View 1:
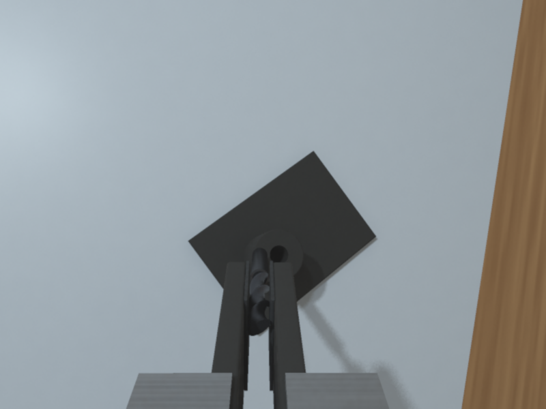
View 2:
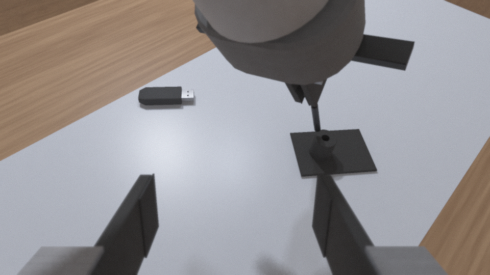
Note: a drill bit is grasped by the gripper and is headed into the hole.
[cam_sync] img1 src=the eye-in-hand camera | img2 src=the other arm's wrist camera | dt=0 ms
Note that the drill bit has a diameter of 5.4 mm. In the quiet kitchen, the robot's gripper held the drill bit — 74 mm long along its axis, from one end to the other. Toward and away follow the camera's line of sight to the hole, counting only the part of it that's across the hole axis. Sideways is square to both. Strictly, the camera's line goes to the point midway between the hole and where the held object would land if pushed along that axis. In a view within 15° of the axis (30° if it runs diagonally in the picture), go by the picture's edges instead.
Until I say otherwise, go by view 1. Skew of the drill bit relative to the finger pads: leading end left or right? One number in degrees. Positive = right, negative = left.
0
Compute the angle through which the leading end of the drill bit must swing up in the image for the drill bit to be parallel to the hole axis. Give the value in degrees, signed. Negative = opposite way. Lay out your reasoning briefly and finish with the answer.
Leading end at (259, 254)
50 mm back along its center line: (259, 294)
If it were straight, that would be at (299, 243)
The difference has a component of 51.4 px down in the image
At about 3.9 px/mm, that's 51.4 / 3.9 = 13.2 mm
Its back end leans asin(13.2 / 50) = 15° that way, so its leading end points up in the image
Answer: -15
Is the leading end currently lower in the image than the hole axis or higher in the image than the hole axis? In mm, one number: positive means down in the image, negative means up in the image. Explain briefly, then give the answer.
Leading end at (259, 254), hole at (279, 254)
Gap along the axis ≈ 5.8 mm
Pushed straight in, it lands at (256, 255)
Its miss has a component of 1.2 px down in the image
Scale that way ≈ 2.71 px/mm
Offset = 1.2 / 2.71 = 0.4 mm
Answer: +0.4
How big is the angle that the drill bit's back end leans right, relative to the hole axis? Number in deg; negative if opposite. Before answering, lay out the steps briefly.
Leading end at (259, 254)
50 mm back along its center line: (259, 294)
If it were straight, that would be at (299, 243)
The difference has a component of 37.4 px left
At about 3.76 px/mm, that's 37.4 / 3.76 = 9.9 mm
Its back end leans asin(9.9 / 50) = 11° that way, so its leading end points right
Answer: -11
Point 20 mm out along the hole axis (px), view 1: (293, 251)
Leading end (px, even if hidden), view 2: (317, 129)
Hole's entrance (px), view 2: (325, 137)
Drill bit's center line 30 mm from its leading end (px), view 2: (314, 108)
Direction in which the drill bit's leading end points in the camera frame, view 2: [0.26, 0.50, 0.82]
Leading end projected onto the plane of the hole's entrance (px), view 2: (315, 133)
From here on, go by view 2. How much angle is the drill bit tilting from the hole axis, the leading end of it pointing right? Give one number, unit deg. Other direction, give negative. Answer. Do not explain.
+13
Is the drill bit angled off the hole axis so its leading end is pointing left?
No
